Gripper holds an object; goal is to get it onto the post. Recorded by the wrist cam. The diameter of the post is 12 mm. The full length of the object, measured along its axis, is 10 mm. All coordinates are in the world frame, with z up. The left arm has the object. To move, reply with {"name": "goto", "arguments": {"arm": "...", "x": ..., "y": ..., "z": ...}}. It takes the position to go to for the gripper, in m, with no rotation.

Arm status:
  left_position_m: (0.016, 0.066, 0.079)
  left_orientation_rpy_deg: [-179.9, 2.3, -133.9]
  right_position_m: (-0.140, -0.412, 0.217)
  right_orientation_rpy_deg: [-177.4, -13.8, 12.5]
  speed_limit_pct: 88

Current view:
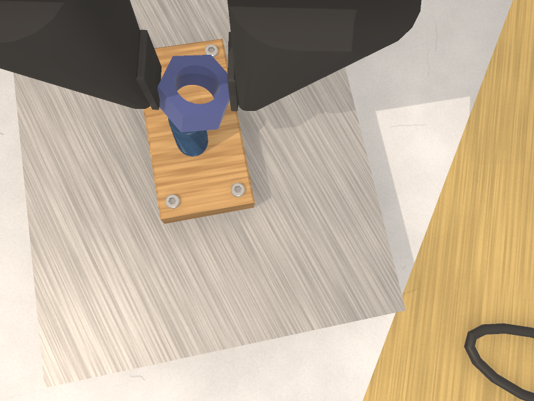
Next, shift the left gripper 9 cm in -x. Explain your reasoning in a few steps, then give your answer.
Now at (0.016, 0.066, 0.079)
Move by (-0.090, 0.000, 0.000)
x: 0.016 - 0.090 = -0.074
y: 0.066 + 0.000 = 0.066
z: 0.079 + 0.000 = 0.079
Answer: {"name": "goto", "arguments": {"arm": "left", "x": -0.074, "y": 0.066, "z": 0.079}}

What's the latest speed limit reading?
88%
